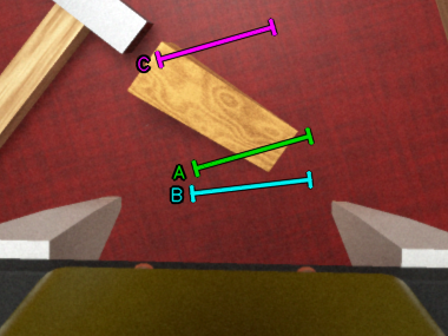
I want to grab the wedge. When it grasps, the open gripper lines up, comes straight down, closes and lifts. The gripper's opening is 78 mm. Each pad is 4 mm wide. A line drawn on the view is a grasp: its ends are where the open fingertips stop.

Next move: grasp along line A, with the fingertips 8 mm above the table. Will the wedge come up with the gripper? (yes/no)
no
